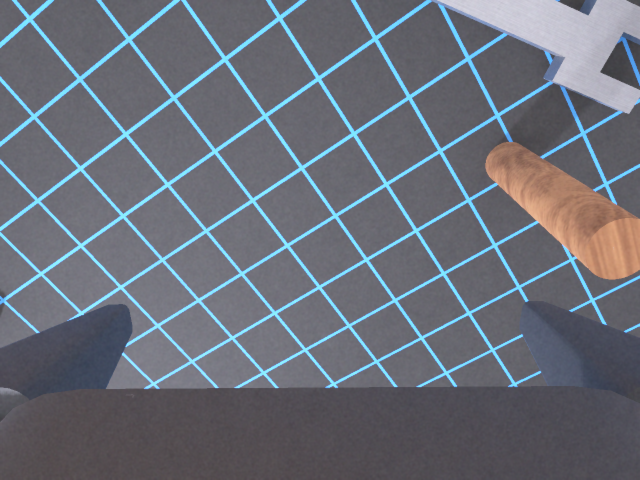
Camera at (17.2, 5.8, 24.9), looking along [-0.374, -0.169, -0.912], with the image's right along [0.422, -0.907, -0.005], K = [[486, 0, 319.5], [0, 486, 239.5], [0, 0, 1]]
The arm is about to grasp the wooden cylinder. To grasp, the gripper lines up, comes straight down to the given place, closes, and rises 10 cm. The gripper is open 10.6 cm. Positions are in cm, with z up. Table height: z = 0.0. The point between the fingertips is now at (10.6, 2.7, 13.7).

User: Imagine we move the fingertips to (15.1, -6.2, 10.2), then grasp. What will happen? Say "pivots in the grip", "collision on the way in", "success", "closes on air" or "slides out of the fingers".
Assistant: success

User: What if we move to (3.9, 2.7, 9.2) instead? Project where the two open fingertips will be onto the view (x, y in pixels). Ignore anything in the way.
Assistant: (124, 384) and (384, 382)

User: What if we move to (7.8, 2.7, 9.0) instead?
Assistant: (154, 307) and (431, 304)
